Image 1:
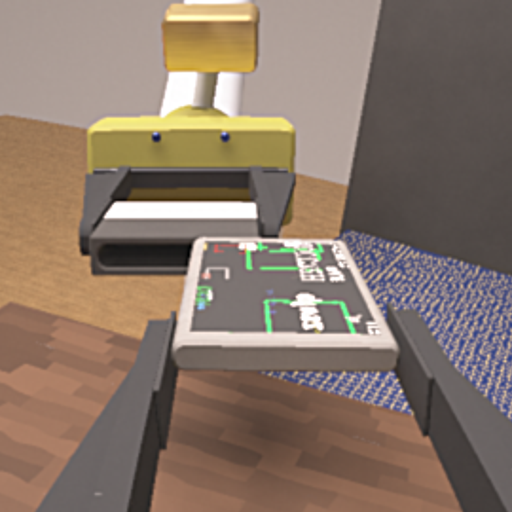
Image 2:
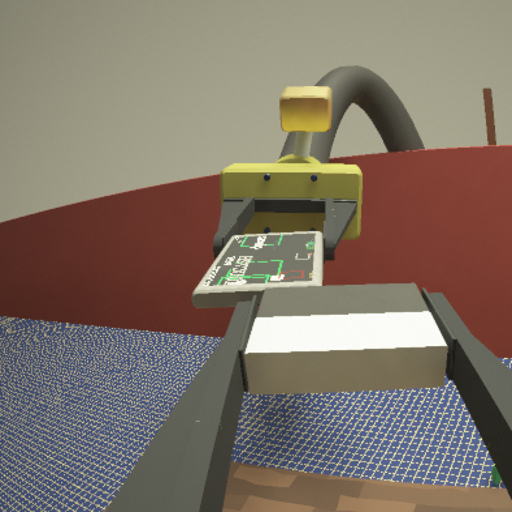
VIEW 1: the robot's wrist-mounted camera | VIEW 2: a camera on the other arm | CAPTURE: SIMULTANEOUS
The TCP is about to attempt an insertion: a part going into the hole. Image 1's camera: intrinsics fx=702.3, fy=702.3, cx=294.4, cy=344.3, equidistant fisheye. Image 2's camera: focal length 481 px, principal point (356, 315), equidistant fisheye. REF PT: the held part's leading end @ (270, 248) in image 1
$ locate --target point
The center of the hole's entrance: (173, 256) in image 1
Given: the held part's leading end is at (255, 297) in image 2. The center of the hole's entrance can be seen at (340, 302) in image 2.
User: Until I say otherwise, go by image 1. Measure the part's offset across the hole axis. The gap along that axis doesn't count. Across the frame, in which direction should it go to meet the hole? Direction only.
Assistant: left
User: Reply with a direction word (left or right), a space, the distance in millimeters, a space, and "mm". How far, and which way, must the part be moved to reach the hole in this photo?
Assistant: left 31 mm
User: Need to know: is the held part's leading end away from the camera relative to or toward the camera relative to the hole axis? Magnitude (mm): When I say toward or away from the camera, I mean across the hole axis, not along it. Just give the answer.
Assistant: Toward, 5 mm
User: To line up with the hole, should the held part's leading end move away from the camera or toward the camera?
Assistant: Away
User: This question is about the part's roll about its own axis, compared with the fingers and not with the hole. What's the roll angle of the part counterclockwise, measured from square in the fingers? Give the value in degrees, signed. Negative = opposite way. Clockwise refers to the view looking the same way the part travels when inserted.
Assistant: -3.5
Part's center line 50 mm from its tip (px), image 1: (279, 304)
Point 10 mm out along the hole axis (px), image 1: (170, 265)
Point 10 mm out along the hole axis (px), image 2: (340, 292)
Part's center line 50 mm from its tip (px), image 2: (269, 257)
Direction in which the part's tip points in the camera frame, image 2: [0.06, 0.40, -0.91]
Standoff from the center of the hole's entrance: 0 mm
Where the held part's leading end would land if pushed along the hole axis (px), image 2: (255, 297)
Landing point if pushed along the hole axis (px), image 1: (270, 248)
